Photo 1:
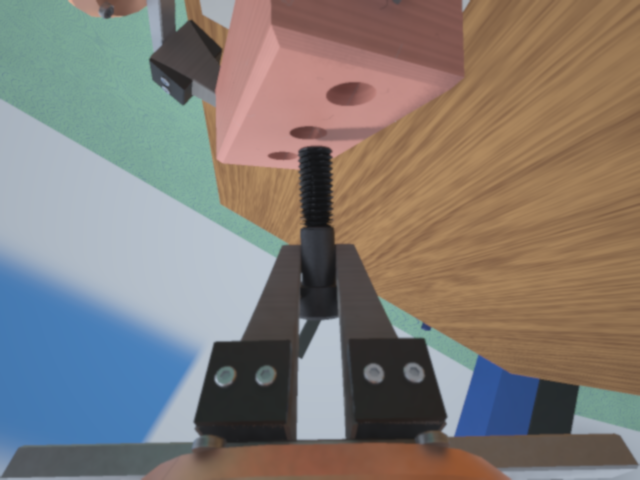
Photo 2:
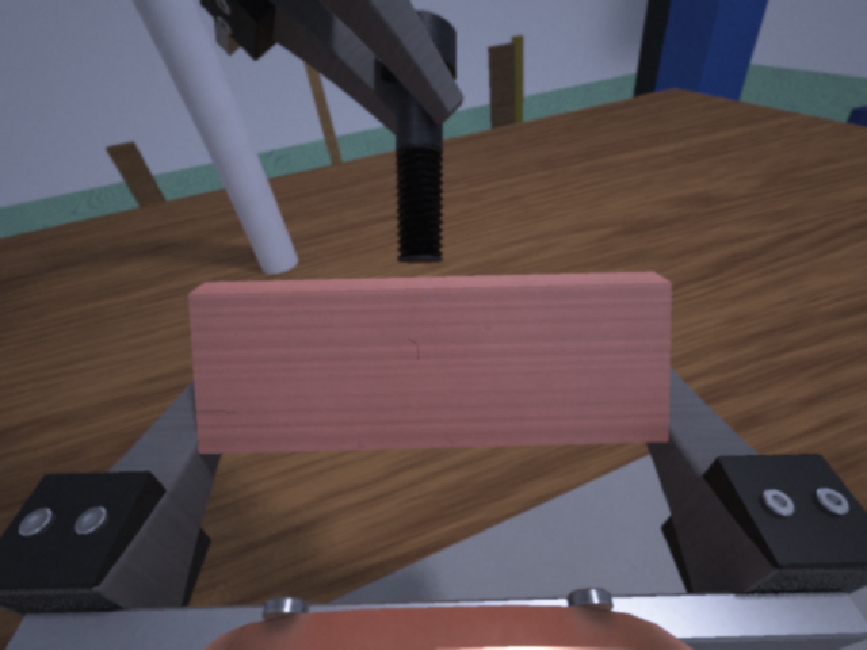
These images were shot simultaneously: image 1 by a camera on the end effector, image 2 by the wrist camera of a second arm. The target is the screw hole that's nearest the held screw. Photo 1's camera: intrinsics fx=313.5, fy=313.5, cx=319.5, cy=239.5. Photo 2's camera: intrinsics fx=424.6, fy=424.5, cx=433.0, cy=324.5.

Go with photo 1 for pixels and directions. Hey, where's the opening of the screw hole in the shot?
(308, 133)
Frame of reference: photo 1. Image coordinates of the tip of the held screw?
(315, 150)
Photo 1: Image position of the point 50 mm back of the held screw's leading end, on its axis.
(319, 299)
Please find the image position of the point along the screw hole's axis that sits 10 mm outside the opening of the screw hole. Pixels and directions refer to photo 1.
(309, 163)
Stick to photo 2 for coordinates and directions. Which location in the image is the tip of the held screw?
(420, 261)
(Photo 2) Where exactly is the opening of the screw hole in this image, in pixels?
(414, 280)
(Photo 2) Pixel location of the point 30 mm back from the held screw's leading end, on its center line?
(419, 138)
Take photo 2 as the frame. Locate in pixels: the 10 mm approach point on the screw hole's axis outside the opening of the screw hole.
(412, 239)
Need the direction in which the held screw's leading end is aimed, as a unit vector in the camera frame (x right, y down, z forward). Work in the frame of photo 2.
[0.01, 1.00, 0.06]
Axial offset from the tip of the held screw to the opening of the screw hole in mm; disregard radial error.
5 mm
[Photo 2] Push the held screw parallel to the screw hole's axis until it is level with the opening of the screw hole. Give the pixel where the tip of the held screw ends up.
(420, 280)
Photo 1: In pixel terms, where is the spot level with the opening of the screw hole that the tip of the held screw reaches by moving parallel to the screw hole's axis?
(314, 135)
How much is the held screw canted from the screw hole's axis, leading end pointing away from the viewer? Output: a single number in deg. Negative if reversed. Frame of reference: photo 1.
-1
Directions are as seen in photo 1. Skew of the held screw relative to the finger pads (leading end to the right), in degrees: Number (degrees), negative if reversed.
-1
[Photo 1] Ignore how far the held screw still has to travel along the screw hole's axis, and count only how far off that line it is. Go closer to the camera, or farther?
Closer.
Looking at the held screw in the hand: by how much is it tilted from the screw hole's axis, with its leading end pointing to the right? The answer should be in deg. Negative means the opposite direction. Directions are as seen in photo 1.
0
